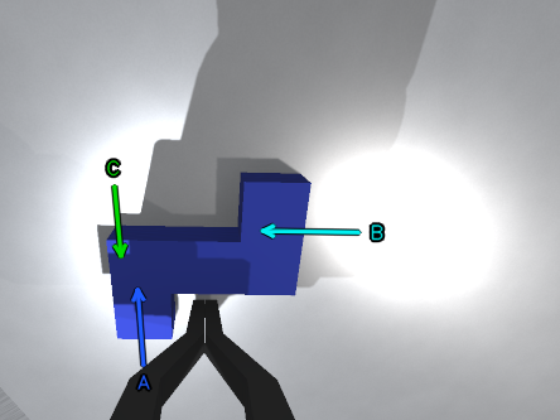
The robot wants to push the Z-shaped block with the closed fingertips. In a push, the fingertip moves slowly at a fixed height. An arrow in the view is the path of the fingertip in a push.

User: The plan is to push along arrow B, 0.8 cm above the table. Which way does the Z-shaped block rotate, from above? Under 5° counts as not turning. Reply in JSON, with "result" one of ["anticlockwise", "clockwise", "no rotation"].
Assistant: {"result": "anticlockwise"}
